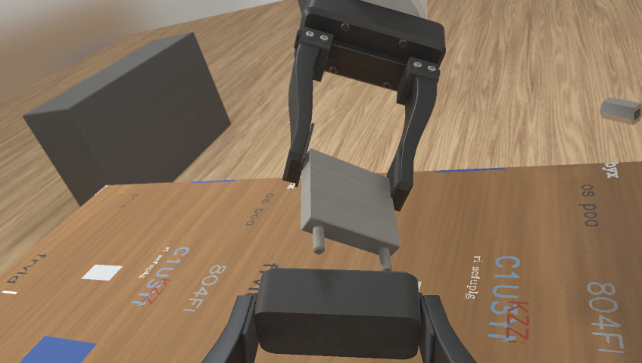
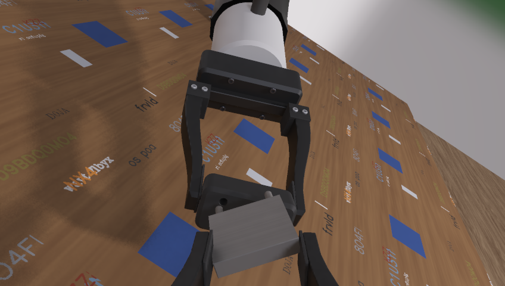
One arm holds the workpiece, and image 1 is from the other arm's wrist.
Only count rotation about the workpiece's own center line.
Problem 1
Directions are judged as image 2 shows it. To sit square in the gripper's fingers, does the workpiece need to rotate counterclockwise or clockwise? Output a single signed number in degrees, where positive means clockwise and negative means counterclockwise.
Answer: +14

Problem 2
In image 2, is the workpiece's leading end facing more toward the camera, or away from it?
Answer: Away

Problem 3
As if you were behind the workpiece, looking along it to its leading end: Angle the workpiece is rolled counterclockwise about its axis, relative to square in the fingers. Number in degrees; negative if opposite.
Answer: +14
